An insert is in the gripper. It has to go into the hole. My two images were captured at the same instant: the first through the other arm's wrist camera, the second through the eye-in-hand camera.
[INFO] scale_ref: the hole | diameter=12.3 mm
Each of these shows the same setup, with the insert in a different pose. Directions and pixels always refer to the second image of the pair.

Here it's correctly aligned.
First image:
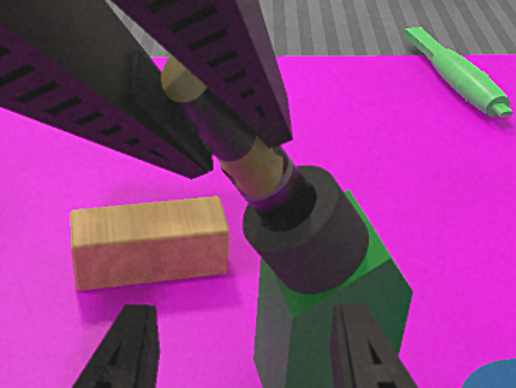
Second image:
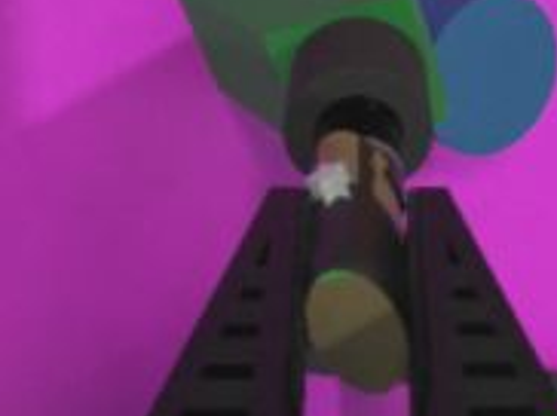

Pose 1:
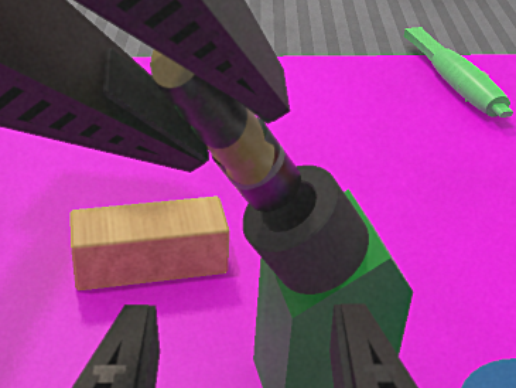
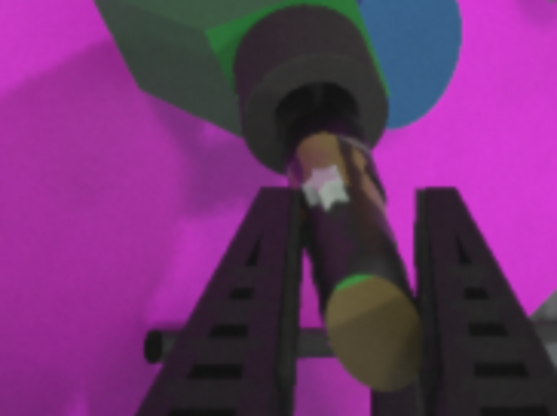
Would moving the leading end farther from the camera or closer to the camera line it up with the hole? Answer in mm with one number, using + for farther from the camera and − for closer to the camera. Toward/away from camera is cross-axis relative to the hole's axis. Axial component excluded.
0
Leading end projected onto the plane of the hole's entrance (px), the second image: (316, 119)
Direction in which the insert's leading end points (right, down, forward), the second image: [-0.20, -0.42, 0.89]

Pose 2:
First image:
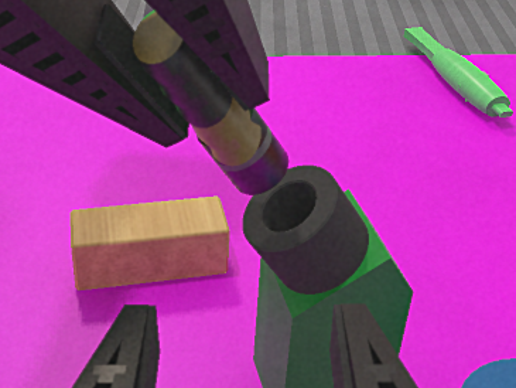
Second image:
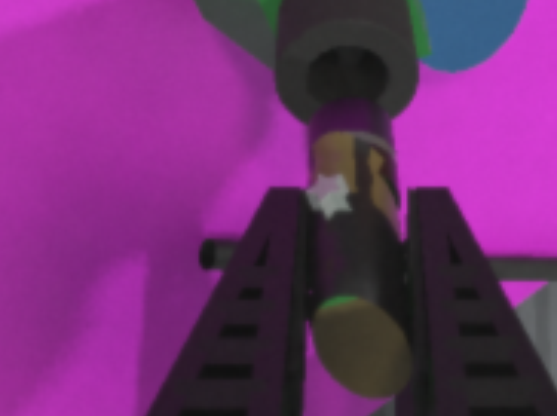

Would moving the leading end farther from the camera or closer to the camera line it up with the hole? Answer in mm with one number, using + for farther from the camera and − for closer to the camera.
0
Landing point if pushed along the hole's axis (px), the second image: (347, 80)
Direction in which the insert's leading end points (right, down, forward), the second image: [-0.06, -0.52, 0.85]
